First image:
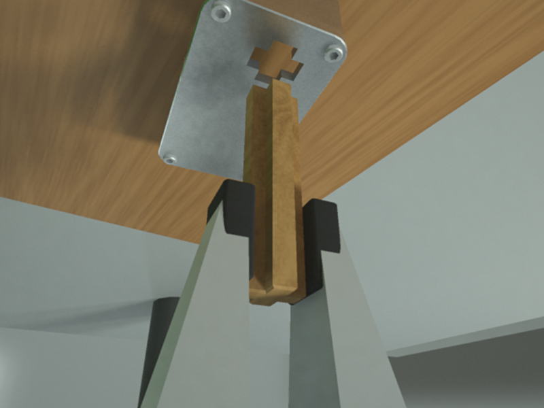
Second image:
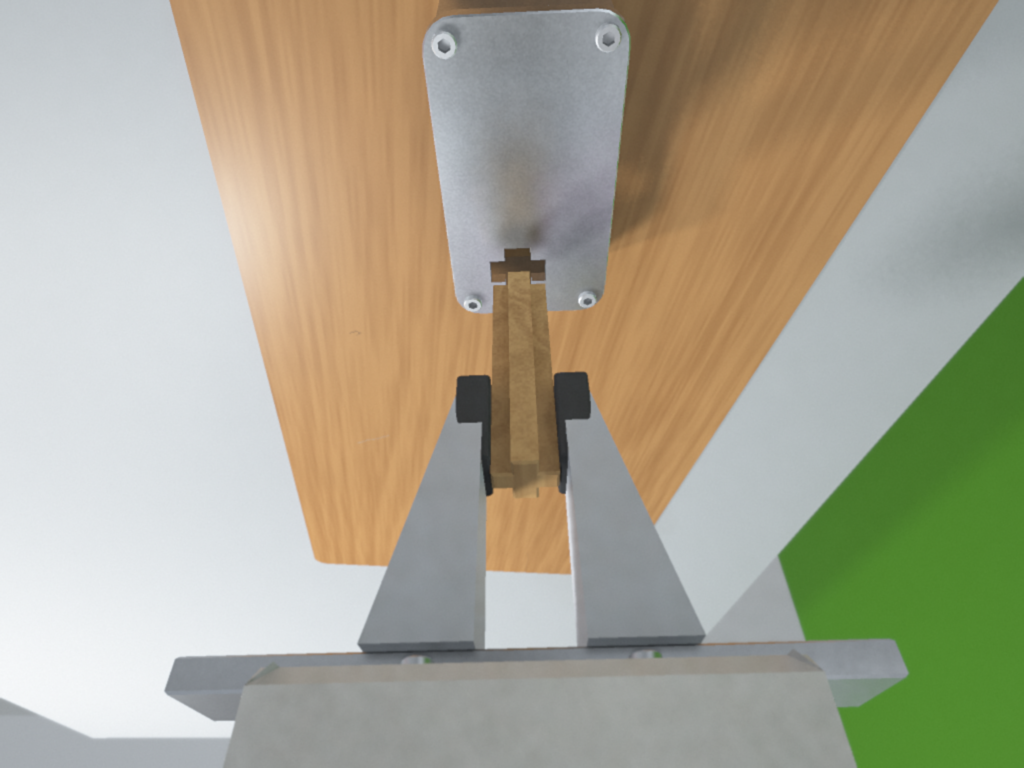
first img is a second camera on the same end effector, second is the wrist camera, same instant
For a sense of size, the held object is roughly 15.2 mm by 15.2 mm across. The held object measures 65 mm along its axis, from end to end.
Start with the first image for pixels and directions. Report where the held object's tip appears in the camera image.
(271, 96)

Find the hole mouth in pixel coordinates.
(275, 64)

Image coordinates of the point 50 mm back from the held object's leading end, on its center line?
(271, 239)

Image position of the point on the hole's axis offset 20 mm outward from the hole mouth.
(275, 110)

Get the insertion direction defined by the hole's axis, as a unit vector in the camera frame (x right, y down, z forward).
[0.00, -0.87, 0.50]

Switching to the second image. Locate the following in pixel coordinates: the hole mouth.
(518, 271)

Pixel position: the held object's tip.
(519, 291)

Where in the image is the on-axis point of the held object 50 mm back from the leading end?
(523, 427)

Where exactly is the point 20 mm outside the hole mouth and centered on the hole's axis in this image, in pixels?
(519, 314)

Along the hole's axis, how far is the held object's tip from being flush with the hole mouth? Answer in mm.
12 mm

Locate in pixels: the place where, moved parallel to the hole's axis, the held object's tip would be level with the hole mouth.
(518, 265)

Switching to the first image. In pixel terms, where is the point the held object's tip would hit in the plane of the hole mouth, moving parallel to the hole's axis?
(271, 69)

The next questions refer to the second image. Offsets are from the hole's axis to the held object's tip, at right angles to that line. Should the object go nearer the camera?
No

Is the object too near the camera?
Yes
